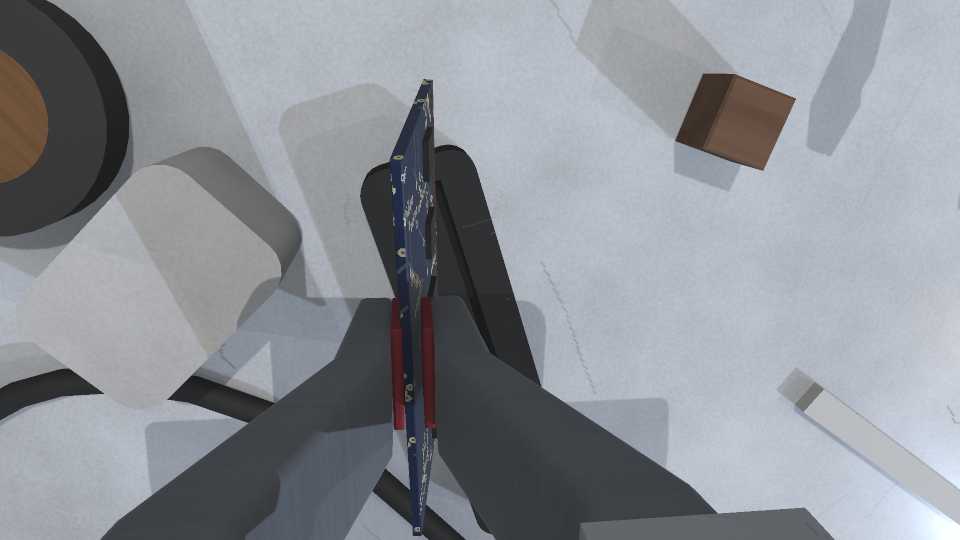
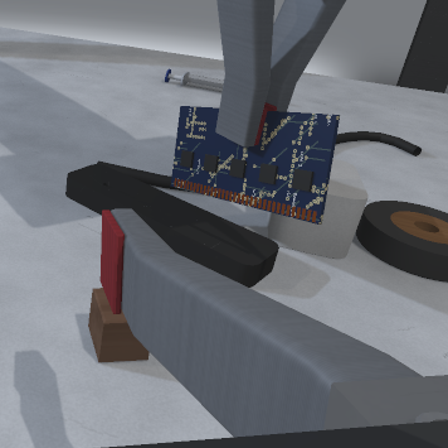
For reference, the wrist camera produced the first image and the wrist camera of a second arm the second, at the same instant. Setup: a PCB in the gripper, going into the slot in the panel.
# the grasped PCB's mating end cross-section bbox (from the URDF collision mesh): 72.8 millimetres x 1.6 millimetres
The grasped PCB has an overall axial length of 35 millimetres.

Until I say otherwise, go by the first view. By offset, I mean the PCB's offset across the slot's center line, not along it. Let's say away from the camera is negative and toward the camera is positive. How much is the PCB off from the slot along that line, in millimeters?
+23.2 mm
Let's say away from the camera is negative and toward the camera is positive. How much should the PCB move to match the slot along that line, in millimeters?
-23.2 mm
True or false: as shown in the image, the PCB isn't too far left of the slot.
False
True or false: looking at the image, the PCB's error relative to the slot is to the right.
False
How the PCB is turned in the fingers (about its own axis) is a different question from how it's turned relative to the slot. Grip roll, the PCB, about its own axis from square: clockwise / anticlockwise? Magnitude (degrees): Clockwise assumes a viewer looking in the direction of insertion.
anticlockwise, 1 degree
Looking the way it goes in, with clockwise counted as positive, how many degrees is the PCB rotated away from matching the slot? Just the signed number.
+17
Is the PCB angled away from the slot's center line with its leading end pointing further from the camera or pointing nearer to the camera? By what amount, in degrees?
nearer, 13 degrees
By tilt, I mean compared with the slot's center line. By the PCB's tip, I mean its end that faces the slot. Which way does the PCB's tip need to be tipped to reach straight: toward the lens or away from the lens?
Away from the lens, by 13°.
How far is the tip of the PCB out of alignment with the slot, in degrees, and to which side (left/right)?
12 degrees, right
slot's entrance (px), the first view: [484, 332]
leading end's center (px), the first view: [433, 264]
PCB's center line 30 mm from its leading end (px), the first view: [413, 363]
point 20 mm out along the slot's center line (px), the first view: [496, 371]
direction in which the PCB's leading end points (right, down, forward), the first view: [0.05, -0.53, 0.85]
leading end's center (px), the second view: [234, 202]
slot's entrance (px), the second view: [169, 214]
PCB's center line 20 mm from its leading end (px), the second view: [242, 150]
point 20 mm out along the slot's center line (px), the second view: [177, 170]
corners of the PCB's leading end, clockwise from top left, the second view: [172, 186], [175, 186], [317, 223], [314, 223]
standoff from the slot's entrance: 14.1 mm
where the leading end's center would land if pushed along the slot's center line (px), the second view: [226, 234]
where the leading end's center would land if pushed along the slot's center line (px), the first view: [430, 245]
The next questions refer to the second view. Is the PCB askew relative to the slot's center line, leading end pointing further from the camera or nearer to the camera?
nearer
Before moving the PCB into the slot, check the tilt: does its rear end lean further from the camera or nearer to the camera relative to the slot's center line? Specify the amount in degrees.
further, 17 degrees
